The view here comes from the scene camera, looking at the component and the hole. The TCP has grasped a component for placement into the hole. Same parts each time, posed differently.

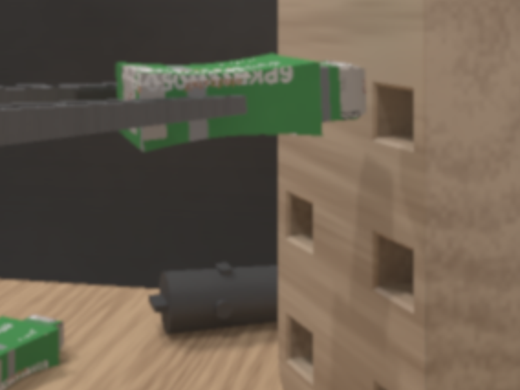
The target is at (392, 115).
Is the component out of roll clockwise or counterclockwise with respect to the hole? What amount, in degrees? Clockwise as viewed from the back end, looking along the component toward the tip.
0°
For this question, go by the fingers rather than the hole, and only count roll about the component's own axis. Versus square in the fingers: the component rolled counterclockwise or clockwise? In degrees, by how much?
0°
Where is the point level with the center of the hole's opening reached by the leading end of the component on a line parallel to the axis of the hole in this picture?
(384, 87)
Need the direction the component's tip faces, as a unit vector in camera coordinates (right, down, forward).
[0.96, -0.04, 0.28]

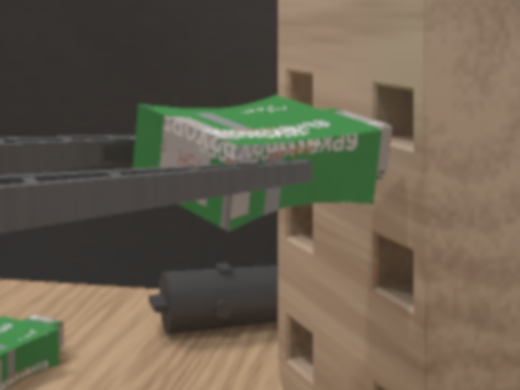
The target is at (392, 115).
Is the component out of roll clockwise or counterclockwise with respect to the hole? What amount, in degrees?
Clockwise, 8°
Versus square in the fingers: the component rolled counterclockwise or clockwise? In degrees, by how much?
Clockwise, 8°
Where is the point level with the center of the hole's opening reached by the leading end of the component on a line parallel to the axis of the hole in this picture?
(392, 139)
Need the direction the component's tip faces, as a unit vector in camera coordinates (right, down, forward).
[0.77, 0.02, 0.64]

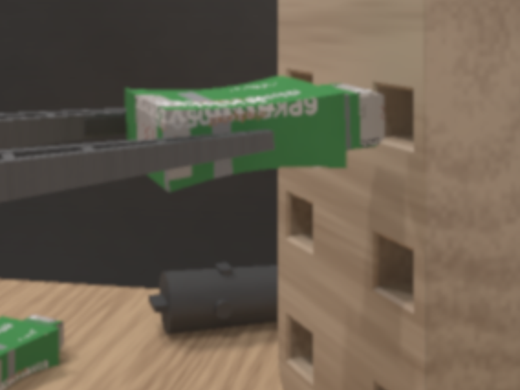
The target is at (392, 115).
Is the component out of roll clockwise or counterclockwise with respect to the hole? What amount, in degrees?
Clockwise, 2°
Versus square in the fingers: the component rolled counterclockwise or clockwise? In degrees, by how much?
0°
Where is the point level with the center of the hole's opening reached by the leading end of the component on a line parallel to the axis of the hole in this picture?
(394, 111)
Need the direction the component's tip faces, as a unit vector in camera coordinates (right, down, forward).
[0.93, -0.05, 0.36]

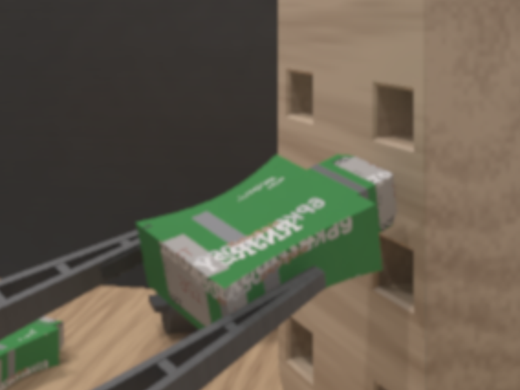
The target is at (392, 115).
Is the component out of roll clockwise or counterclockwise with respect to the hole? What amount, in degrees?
Clockwise, 13°
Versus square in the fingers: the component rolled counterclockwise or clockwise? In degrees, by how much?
0°
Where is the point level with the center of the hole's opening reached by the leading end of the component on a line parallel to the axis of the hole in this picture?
(392, 182)
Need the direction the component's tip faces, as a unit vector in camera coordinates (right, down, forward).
[0.80, -0.28, 0.53]

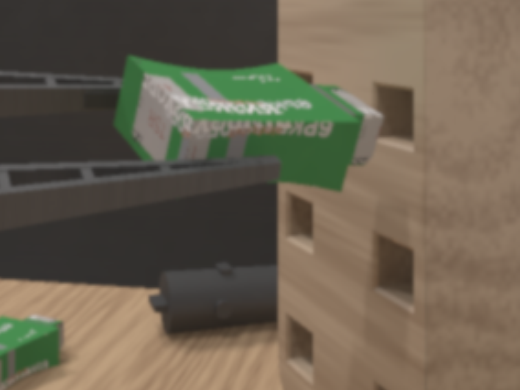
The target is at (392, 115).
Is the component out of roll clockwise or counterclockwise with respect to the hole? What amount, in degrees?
Clockwise, 18°
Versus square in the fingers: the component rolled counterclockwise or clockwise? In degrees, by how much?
Counterclockwise, 1°
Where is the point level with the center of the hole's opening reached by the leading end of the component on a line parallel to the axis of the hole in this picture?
(395, 122)
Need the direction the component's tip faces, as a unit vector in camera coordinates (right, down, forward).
[0.85, 0.08, 0.51]

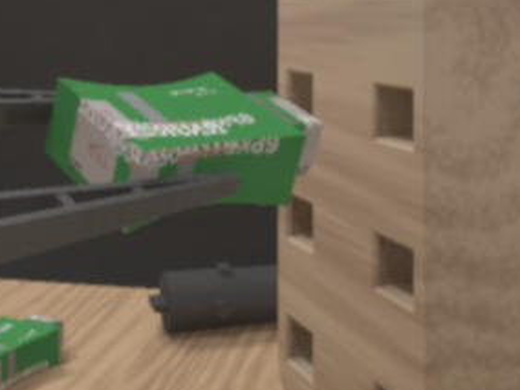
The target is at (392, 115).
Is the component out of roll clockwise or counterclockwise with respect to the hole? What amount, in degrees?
Clockwise, 19°
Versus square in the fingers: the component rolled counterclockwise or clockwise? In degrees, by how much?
0°
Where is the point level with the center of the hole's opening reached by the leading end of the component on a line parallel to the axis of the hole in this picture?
(392, 126)
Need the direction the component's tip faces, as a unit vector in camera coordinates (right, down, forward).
[0.77, 0.03, 0.63]

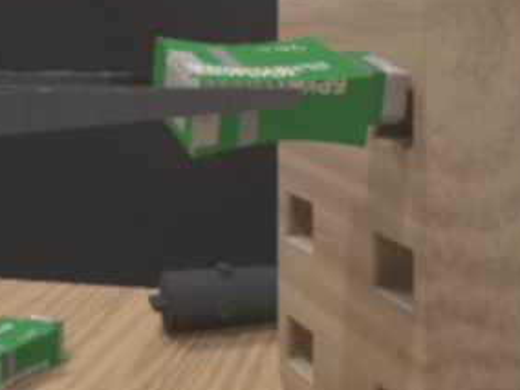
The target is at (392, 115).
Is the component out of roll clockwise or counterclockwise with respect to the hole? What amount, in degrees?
Clockwise, 14°
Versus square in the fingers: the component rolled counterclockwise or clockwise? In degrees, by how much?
Clockwise, 14°
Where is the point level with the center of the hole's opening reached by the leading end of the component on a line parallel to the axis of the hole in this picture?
(392, 86)
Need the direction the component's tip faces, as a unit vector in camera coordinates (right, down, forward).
[0.93, 0.01, 0.36]
